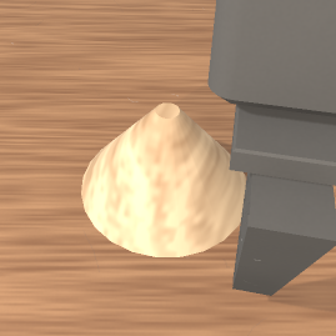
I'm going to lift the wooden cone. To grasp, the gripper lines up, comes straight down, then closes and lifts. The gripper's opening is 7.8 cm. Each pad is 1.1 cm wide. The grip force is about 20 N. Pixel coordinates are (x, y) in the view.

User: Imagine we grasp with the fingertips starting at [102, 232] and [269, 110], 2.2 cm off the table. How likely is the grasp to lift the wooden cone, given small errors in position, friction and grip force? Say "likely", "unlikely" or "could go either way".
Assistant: unlikely
